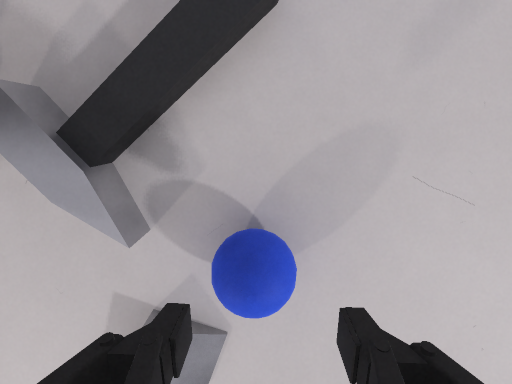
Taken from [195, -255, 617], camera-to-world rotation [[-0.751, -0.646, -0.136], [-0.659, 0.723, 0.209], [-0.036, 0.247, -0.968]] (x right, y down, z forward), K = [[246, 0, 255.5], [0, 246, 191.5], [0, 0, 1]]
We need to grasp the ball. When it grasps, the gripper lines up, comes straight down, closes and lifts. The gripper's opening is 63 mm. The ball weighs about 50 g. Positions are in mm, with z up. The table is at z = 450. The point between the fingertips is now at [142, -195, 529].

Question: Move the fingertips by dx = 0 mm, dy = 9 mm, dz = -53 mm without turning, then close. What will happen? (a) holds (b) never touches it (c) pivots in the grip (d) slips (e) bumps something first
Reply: a

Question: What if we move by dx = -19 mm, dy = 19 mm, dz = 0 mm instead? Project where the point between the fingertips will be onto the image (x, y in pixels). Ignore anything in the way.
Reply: [268, 372]

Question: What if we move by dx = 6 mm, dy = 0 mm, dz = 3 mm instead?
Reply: [253, 320]

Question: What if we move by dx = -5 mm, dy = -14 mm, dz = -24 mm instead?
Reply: [289, 276]

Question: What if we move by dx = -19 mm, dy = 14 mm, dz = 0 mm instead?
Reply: [275, 365]

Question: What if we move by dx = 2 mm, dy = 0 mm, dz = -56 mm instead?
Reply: [261, 255]

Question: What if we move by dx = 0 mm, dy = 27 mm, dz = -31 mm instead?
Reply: [233, 309]

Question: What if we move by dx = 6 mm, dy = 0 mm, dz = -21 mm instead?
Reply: [254, 284]

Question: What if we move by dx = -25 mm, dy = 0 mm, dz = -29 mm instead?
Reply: [297, 308]
